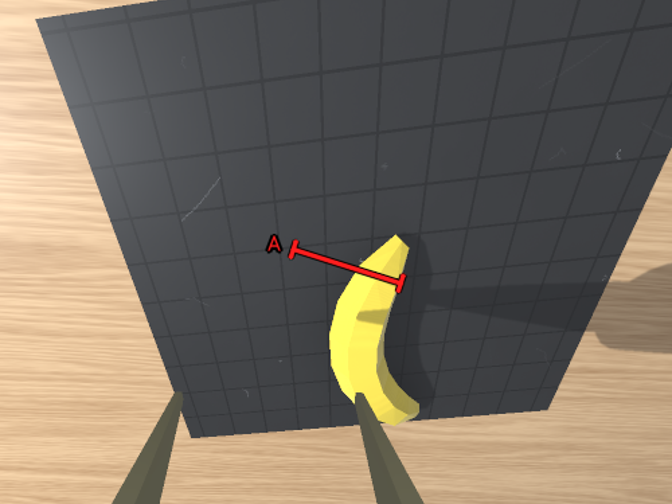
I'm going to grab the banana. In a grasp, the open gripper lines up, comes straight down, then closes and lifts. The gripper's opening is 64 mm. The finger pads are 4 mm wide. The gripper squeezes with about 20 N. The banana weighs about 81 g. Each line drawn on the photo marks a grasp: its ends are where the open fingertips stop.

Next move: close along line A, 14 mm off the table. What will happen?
It slips out of the fingers as they lift.
